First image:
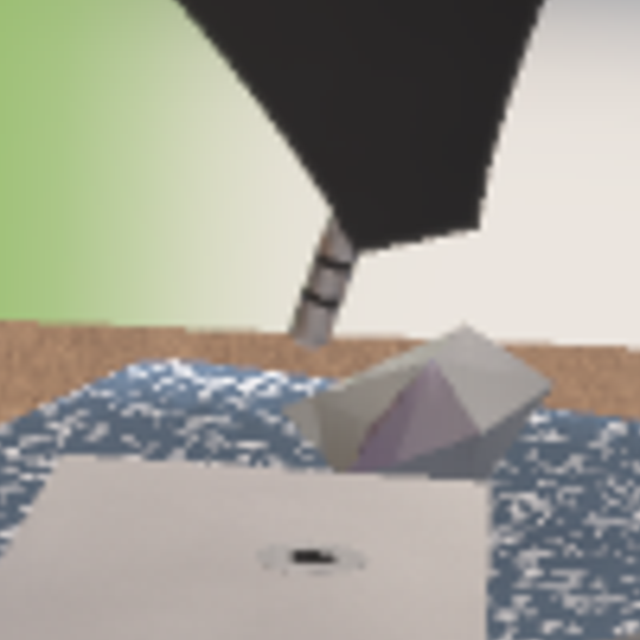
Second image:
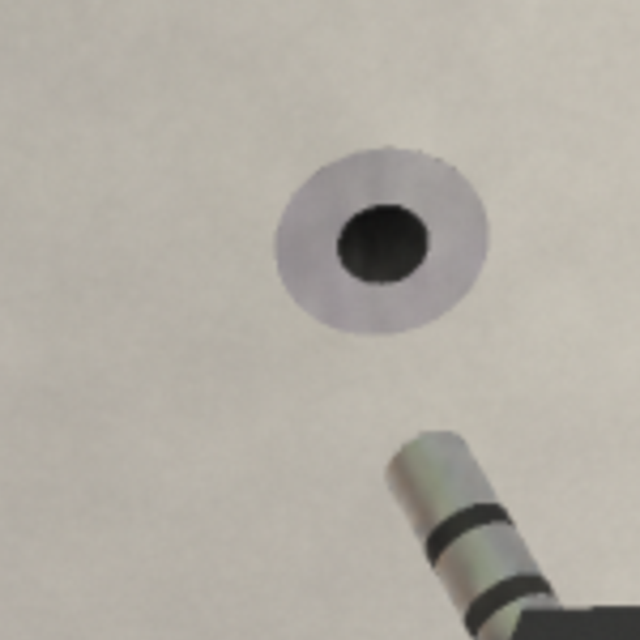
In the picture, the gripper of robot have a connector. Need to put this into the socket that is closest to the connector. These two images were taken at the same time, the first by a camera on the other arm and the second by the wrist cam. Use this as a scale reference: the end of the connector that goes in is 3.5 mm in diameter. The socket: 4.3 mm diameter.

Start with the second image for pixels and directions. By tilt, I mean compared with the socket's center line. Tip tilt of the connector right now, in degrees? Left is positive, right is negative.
+11°
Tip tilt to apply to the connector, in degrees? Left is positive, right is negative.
-11°
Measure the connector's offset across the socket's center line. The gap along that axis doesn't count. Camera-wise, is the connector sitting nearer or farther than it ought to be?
nearer
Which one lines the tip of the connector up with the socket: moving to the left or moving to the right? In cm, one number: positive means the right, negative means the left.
+0.11
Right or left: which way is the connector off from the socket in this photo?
It's off to the left.
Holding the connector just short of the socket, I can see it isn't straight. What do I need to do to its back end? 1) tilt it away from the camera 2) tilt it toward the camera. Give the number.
2
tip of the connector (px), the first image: [306, 340]
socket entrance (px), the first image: [311, 558]
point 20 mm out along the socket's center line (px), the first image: [325, 326]
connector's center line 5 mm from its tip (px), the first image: [324, 289]
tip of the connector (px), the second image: [419, 452]
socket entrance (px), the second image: [383, 244]
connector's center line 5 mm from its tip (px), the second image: [475, 549]
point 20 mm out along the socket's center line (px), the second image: [466, 508]
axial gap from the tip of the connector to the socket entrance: 1.84 cm
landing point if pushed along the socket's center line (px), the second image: [348, 213]
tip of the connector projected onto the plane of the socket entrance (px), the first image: [294, 551]
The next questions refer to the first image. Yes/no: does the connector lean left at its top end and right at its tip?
no
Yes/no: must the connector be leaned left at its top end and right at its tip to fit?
yes
